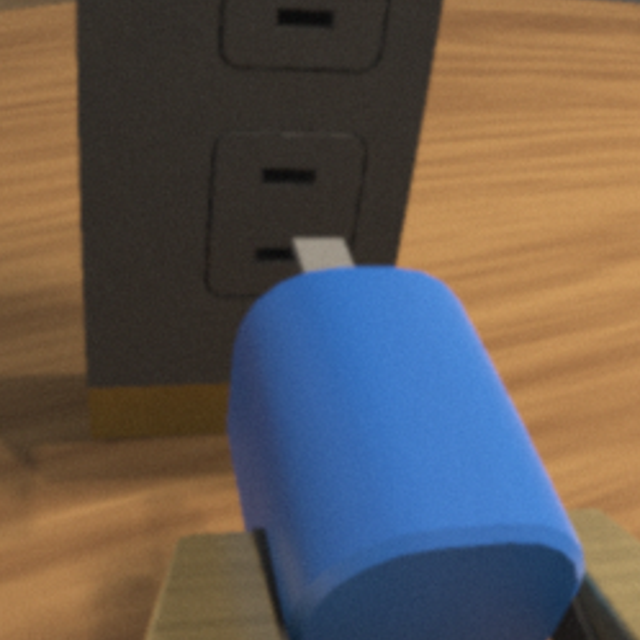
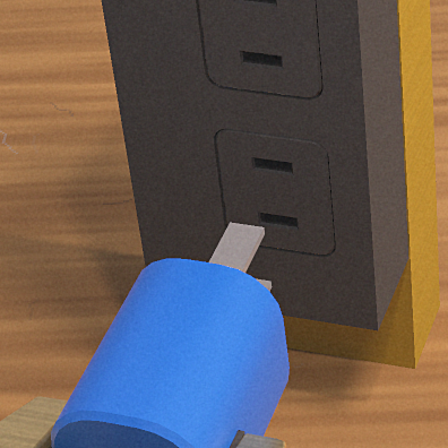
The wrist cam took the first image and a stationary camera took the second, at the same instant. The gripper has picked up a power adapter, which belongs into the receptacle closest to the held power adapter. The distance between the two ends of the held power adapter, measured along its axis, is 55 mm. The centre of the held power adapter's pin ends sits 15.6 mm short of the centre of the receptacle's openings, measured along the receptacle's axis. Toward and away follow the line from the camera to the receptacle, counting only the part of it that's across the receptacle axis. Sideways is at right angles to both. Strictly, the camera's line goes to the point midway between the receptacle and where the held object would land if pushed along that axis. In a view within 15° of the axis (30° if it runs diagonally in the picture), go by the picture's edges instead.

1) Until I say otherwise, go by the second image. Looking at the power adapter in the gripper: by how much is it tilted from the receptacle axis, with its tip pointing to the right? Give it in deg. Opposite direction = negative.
-1
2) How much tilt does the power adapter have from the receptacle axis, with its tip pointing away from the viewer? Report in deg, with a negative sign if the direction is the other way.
-2
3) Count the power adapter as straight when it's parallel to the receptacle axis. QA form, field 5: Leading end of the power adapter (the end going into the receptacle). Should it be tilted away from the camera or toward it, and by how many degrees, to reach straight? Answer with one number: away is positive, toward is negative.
2°
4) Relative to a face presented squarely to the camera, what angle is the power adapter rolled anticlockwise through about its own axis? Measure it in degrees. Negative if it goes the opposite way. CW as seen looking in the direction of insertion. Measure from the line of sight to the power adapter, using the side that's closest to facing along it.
+25
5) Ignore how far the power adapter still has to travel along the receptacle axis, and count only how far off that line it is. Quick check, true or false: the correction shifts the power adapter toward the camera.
True
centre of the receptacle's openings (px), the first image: [284, 217]
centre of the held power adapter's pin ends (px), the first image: [310, 284]
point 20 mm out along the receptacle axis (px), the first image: [312, 294]
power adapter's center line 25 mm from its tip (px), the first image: [354, 415]
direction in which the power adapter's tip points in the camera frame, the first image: [-0.13, -0.70, 0.70]
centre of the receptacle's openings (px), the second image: [275, 194]
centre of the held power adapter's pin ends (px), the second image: [251, 253]
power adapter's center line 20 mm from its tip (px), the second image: [212, 331]
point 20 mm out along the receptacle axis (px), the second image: [238, 263]
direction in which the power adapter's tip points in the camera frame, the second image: [0.28, -0.62, 0.74]
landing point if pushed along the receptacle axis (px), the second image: [280, 200]
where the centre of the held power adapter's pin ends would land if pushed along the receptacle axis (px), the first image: [289, 226]
